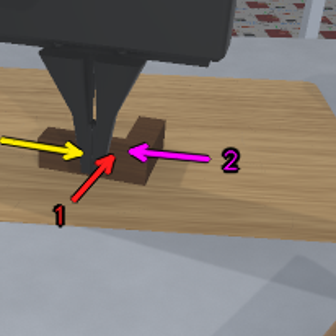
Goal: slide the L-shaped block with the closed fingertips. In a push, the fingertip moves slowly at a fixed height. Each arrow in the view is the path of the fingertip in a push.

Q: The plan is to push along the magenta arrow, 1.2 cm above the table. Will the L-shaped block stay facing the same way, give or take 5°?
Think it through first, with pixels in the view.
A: The push goes from (207, 159) to (132, 151).
In the view, it goes mostly left.
The center of mass is at (112, 151).
The push's line passes through the center of mass.
Pushing left, through the center of mass, slides it with almost no turn.
Answer: Yes
